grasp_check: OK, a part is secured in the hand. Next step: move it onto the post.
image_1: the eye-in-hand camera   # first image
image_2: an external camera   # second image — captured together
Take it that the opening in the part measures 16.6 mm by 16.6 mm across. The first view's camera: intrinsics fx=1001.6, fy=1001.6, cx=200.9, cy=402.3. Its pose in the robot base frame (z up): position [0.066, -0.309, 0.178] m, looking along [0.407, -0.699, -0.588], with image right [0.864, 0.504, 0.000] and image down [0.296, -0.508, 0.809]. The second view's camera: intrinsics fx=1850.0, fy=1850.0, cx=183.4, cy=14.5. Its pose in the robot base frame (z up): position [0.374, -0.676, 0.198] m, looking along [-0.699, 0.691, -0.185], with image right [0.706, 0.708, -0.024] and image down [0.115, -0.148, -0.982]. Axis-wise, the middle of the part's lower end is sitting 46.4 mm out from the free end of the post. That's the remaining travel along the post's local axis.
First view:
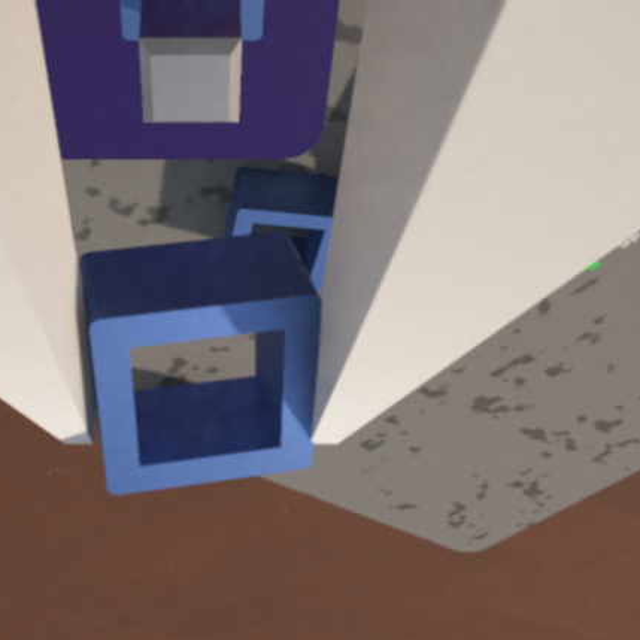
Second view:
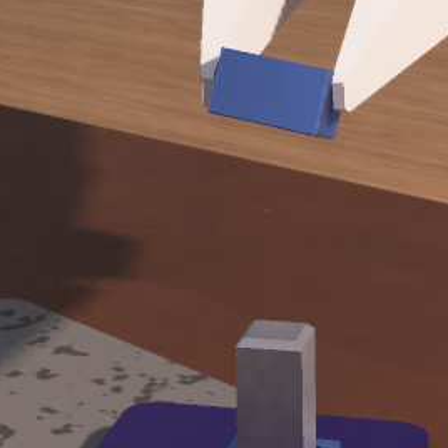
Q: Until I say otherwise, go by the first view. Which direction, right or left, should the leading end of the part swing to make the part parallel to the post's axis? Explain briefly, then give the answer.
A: Leading end at (188, 329)
10 mm back along its center line: (202, 377)
If it were straight, that would be at (187, 395)
The difference has a component of 14.8 px right
At about 8.76 px/mm, that's 14.8 / 8.76 = 1.7 mm
Its tail end leans asin(1.7 / 10) = 10° that way, so its leading end points left
Answer: Right

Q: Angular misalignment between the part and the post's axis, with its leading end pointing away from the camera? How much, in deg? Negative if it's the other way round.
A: 16

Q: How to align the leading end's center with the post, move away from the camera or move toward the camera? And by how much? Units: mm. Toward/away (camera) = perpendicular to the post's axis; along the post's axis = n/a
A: Toward, 0.1 mm
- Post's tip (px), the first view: (190, 88)
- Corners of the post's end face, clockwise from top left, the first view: (150, 55), (230, 55), (228, 120), (153, 120)
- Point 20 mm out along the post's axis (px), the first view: (189, 180)
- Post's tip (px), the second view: (275, 330)
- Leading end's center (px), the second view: (272, 126)
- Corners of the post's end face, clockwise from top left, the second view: (255, 319), (306, 323), (295, 341), (244, 337)
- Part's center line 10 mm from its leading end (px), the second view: (282, 80)
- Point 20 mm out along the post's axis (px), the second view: (274, 243)
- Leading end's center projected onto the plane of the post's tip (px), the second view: (275, 330)
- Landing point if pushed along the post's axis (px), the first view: (190, 89)
